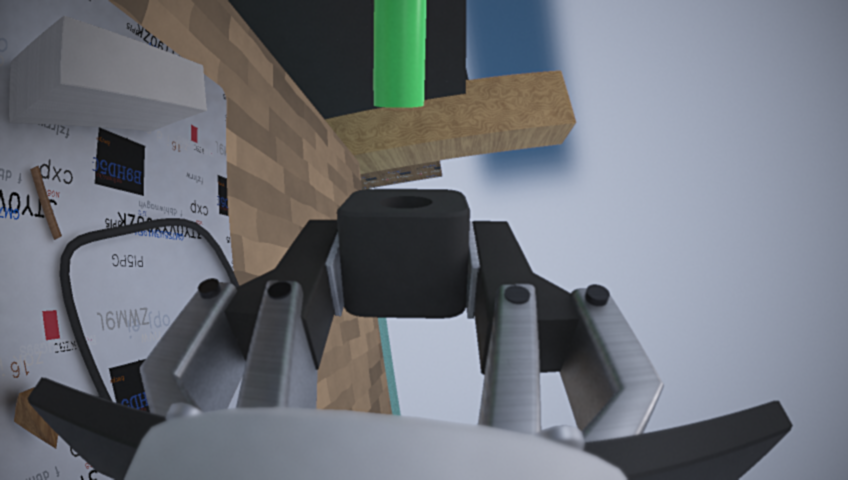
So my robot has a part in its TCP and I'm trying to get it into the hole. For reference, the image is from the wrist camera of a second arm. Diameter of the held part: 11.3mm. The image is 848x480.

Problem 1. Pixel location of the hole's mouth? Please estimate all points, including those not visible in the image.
(406,201)
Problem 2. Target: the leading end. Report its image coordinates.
(398,104)
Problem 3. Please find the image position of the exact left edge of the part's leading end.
(373,104)
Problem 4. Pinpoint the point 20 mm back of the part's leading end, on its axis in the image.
(399,18)
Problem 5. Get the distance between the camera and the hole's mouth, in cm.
8.5 cm
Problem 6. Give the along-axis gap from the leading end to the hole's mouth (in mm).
21.0 mm
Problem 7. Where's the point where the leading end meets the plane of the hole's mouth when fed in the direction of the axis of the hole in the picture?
(399,193)
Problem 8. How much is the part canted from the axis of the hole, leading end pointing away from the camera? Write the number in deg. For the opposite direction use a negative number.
6.8
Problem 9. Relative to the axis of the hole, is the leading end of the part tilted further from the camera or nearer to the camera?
further
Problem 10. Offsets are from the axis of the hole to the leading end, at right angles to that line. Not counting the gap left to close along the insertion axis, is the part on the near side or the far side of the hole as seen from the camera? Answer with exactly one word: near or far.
far
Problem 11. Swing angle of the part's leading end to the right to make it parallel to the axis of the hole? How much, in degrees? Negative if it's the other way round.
0.8
